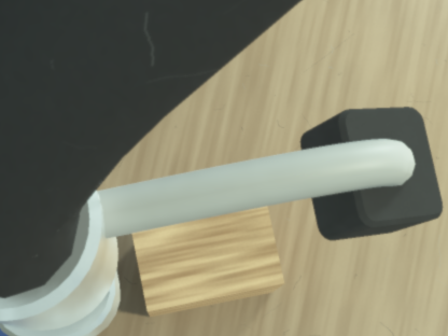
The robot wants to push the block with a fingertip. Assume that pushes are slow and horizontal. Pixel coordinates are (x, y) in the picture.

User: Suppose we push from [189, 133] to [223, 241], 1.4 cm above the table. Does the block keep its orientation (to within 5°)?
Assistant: No.
